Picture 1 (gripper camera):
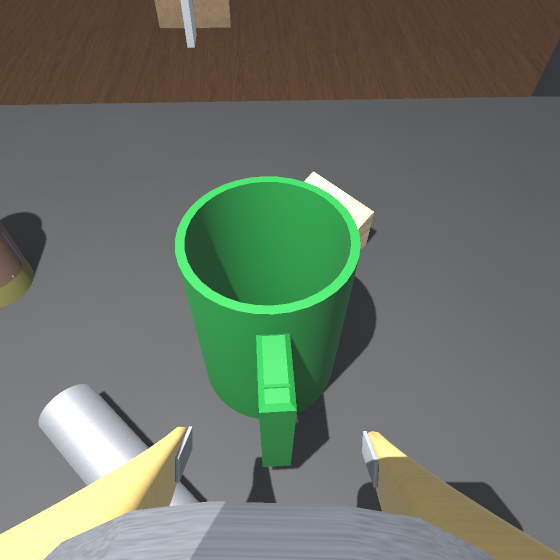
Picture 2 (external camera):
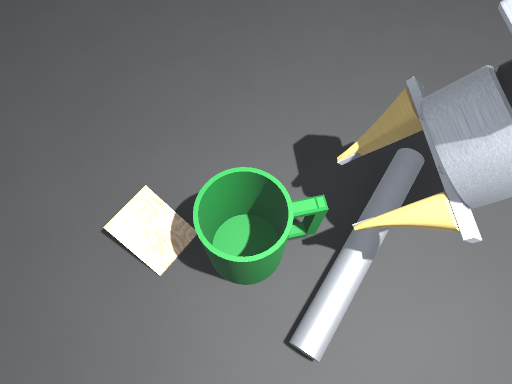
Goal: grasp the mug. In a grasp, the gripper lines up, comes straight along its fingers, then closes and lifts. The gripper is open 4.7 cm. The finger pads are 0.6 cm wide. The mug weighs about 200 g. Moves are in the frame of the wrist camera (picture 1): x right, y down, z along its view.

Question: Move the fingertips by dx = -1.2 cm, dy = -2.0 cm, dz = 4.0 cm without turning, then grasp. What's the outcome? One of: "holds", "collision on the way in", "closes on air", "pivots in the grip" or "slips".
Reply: holds

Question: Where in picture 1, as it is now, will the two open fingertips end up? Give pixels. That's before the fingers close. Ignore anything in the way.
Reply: (181, 345) and (309, 348)

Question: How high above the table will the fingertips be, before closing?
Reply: 7.5 cm
